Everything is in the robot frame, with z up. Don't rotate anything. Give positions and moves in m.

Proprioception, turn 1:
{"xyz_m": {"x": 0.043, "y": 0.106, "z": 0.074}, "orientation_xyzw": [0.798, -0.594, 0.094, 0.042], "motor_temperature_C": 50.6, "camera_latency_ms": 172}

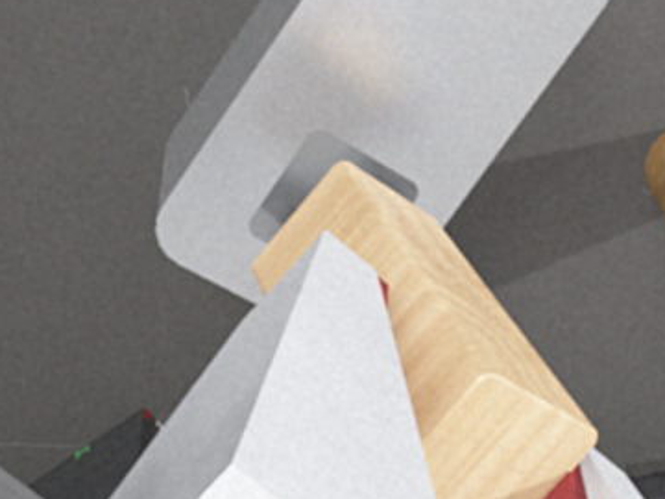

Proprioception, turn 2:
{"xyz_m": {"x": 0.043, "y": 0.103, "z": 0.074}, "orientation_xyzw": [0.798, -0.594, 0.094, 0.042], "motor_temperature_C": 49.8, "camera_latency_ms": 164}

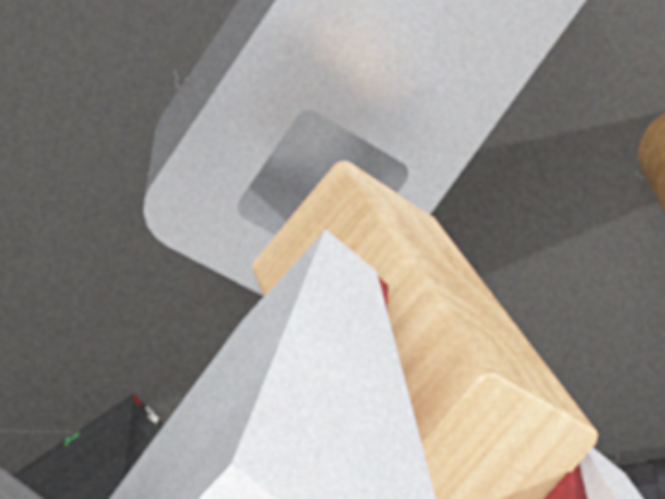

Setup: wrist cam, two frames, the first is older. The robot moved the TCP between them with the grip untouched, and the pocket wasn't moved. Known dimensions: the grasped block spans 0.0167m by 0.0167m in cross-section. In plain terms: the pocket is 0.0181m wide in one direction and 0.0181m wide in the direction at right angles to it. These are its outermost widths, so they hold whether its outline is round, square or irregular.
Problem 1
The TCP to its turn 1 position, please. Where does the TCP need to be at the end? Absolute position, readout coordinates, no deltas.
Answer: {"x": 0.043, "y": 0.106, "z": 0.074}
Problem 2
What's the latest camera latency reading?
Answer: 164 ms
